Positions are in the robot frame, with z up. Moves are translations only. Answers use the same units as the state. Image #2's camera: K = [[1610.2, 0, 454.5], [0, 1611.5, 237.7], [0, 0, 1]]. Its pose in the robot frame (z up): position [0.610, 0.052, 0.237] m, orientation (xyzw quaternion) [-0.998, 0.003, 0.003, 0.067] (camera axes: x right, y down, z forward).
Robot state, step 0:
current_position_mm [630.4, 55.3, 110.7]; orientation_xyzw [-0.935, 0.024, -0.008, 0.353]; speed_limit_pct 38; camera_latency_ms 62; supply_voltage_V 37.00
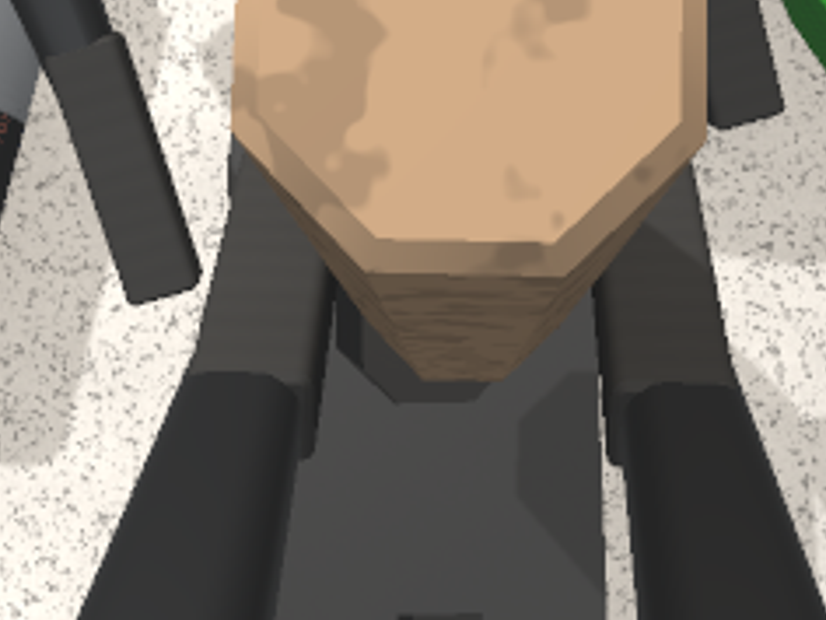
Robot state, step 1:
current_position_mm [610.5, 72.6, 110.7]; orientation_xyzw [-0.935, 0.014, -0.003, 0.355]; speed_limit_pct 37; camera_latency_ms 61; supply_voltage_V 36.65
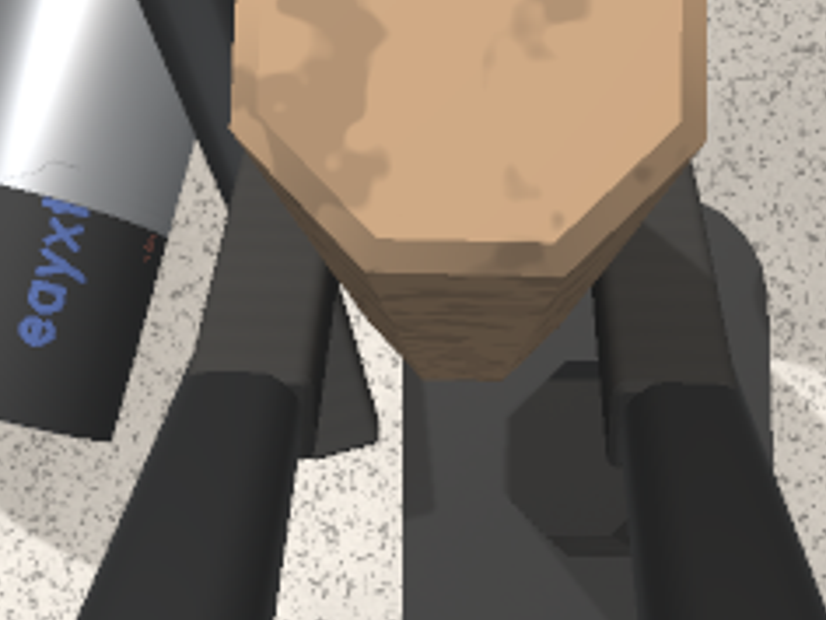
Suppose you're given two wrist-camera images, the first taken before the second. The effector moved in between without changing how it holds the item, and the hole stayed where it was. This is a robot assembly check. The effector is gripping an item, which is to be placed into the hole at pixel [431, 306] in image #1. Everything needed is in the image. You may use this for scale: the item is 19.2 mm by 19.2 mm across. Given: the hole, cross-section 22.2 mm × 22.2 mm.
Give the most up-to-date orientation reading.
[-0.935, 0.014, -0.003, 0.355]
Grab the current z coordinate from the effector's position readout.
110.7 mm
